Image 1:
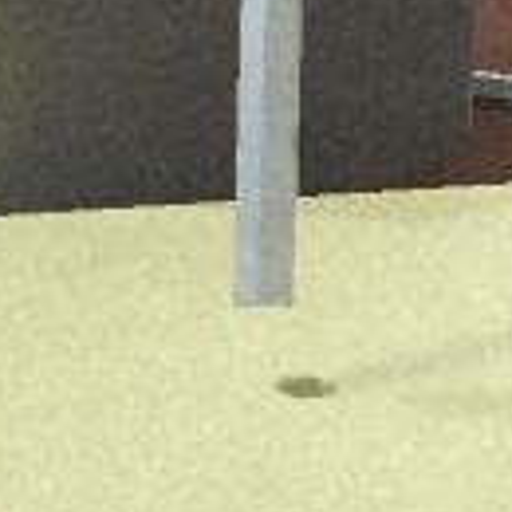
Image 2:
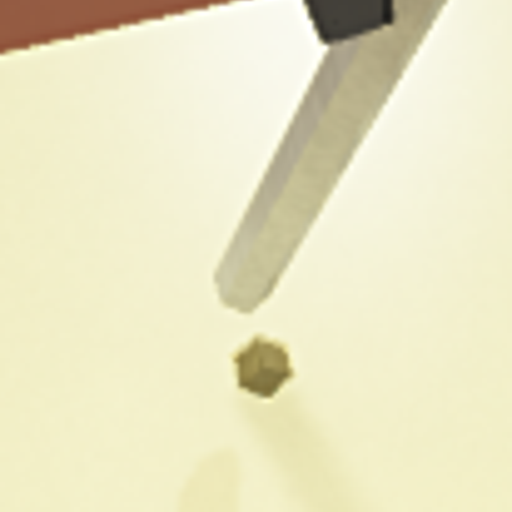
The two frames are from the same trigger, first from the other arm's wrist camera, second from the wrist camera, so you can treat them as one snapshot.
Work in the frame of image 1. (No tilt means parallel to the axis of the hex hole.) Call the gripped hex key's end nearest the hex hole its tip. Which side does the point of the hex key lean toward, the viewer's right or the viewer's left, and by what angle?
The viewer's left, 1.6°
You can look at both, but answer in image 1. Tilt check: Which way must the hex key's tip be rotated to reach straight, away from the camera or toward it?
The tip must be rotated 20.5° away from the camera.
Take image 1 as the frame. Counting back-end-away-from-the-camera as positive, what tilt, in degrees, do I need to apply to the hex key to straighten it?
-20.5 degrees
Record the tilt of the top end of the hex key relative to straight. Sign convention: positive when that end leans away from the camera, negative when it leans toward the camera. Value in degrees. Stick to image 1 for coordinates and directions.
20.5°
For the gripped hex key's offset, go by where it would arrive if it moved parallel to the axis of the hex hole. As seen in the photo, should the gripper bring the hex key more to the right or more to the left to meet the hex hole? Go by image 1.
It should bring it more to the right.
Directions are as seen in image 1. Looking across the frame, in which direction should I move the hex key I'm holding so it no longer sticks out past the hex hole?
To the right.
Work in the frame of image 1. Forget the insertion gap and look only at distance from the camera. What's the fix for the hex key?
Move it away from the camera.
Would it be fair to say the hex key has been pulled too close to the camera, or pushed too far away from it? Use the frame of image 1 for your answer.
pulled
